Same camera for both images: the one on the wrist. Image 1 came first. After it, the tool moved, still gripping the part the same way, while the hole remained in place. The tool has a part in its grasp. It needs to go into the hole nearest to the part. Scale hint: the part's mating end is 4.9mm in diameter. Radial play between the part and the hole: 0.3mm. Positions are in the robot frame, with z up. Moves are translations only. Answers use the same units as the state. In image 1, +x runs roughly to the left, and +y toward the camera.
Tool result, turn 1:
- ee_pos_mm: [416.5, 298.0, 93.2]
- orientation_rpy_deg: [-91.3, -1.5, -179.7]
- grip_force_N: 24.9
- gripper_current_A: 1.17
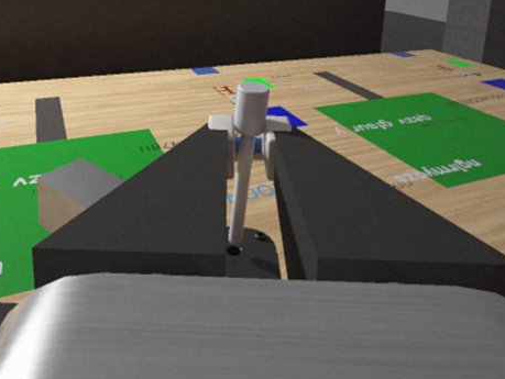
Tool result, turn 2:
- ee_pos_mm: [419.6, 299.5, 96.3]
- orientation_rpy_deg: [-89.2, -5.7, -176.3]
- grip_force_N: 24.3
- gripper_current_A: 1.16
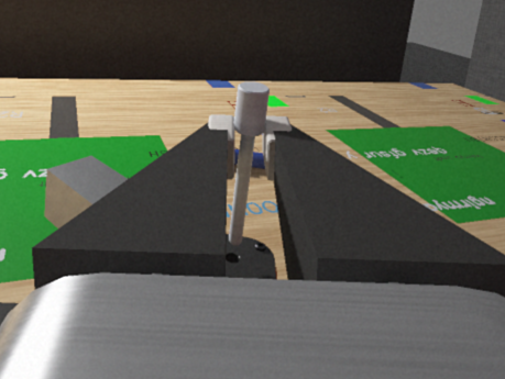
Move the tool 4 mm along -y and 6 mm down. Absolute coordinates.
[419.6, 295.5, 90.3]
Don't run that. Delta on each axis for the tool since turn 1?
[3.1, 1.5, 3.1]
